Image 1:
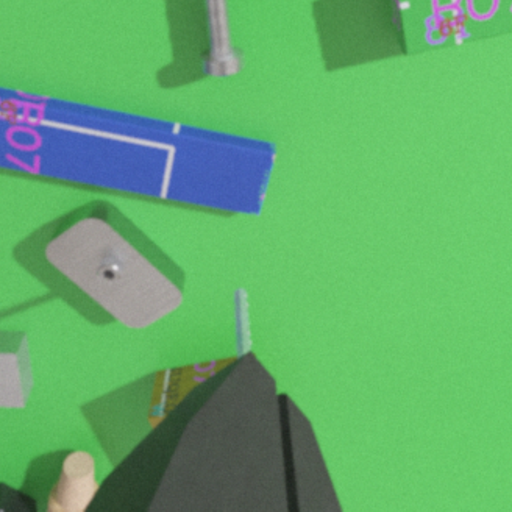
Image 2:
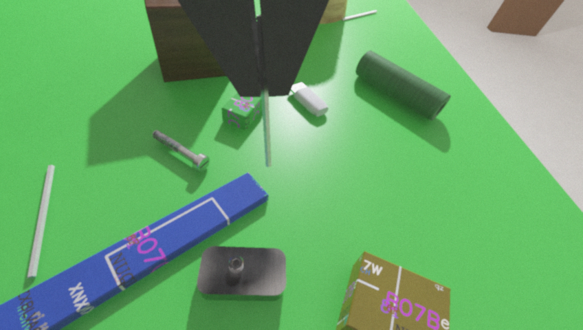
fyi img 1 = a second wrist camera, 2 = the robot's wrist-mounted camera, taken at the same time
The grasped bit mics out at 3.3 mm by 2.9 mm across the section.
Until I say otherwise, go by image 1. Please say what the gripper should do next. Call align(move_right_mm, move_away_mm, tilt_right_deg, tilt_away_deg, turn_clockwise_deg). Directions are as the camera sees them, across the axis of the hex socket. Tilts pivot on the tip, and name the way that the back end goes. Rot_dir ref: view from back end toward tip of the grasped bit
align(-35.3, 22.9, -2, 12, -2)

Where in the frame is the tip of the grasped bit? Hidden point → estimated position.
(240, 293)

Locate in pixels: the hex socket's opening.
(108, 274)

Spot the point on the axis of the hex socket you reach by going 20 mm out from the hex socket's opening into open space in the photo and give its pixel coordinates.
(92, 324)

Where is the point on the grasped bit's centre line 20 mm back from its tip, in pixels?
(243, 341)

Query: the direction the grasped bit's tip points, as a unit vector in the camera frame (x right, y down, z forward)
[-0.09, -0.29, 0.95]

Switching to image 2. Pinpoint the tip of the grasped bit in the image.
(268, 165)

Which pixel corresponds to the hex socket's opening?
(236, 262)

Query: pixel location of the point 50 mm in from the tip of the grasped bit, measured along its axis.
(263, 67)

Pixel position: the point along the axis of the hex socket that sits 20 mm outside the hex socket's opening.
(234, 244)

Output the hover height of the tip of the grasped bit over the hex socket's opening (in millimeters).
24.7 mm

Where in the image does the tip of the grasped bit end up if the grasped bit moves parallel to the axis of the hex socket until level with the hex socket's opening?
(265, 193)

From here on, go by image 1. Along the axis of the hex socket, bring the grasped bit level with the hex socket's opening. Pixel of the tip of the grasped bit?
(243, 233)

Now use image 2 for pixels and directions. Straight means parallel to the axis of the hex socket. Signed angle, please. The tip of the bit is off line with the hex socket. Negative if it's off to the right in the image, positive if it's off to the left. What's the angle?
-6°

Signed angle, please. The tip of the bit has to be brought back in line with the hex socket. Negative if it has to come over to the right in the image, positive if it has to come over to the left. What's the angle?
6°
